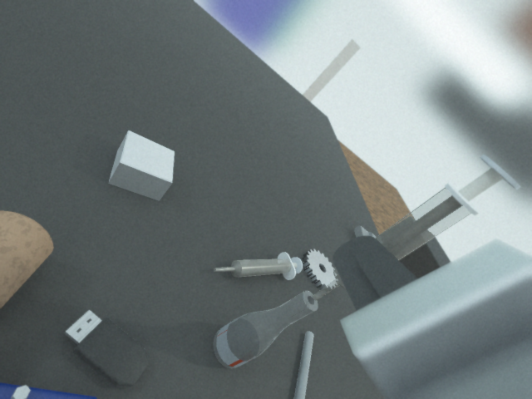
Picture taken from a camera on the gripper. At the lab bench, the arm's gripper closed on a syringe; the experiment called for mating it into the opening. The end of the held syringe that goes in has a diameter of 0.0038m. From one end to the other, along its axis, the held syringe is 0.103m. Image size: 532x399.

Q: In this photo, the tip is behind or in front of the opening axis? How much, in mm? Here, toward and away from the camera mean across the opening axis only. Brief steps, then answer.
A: Tip at (314, 298), opening at (311, 300)
Gap along the axis ≈ 0.2 mm
Pushed straight in, it lands at (314, 298)
Its miss has a component of 3.9 px away from the viewer
Scale that way ≈ 1.01 px/mm
Offset = 3.9 / 1.01 = 3.9 mm
=> Behind, 3.9 mm
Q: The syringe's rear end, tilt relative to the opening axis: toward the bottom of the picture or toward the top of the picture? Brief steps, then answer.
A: Tip at (314, 298)
50 mm back along its center line: (387, 248)
If it were straight, that would be at (392, 253)
The difference has a component of 6.9 px toward the top of the picture
At about 2.29 px/mm, that's 6.9 / 2.29 = 3.0 mm
Its rear end leans asin(3.0 / 50) = 3° that way, so its tip points toward the bottom of the picture
=> Up
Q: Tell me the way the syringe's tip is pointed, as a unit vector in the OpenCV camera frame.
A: [-0.58, 0.64, 0.51]
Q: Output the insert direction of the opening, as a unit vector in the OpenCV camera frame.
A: [-0.63, 0.59, 0.51]
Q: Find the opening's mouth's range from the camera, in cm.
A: 16.6 cm
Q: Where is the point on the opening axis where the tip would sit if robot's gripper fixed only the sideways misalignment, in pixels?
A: (311, 300)
